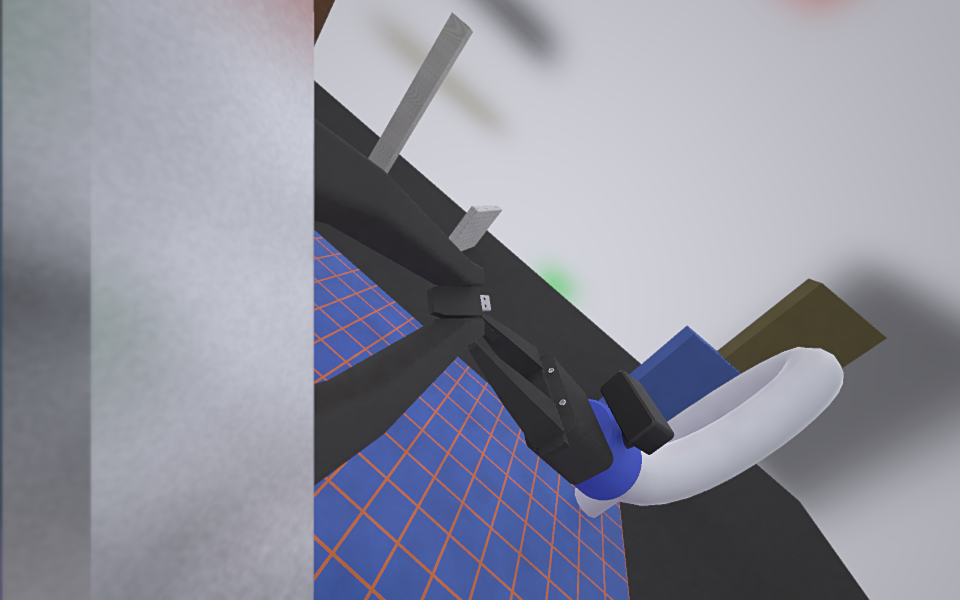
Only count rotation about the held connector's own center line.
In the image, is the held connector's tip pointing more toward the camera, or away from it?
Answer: away

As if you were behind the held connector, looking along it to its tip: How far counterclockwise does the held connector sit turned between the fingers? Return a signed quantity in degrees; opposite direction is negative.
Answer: 17

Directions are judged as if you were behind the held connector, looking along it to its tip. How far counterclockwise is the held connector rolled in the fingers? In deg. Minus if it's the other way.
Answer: 17

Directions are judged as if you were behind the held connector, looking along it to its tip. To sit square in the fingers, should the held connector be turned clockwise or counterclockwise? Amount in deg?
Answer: clockwise, 17 degrees
